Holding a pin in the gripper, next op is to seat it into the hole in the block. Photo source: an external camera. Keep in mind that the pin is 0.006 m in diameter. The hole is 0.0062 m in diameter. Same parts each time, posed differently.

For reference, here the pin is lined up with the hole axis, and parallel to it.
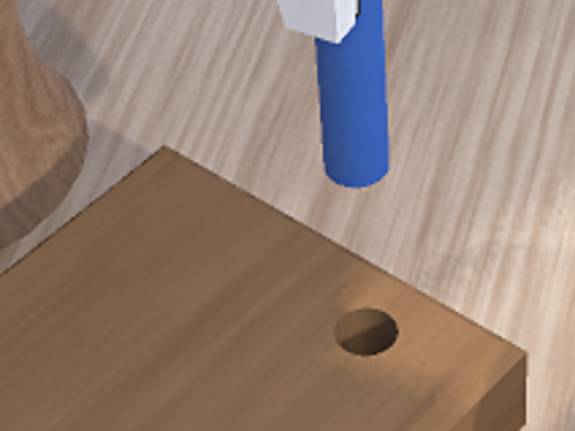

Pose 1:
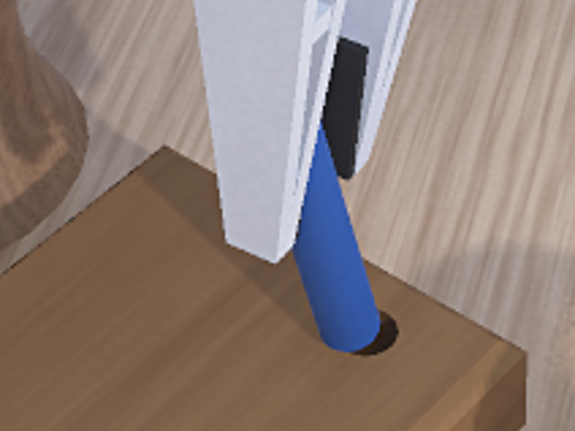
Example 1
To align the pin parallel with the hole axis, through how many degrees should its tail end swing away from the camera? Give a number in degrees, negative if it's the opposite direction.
5
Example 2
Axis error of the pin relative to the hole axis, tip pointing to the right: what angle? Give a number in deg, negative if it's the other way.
9
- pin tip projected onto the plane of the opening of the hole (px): (351, 338)

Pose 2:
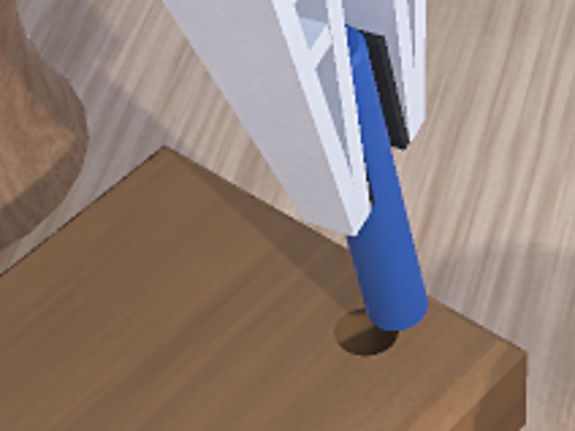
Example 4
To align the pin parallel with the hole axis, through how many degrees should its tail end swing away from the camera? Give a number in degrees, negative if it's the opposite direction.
7
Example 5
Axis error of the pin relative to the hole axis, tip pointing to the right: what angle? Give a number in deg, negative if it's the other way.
7
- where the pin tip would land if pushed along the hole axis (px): (398, 328)

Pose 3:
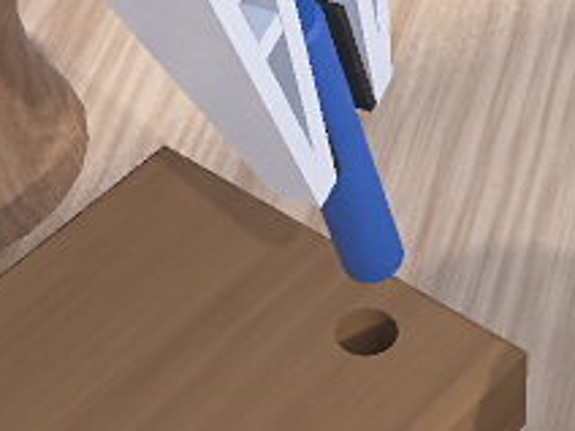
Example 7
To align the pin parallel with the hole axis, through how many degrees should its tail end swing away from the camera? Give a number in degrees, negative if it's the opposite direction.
13
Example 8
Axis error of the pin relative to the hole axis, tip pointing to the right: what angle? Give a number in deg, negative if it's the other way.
9
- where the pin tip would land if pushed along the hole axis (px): (377, 335)
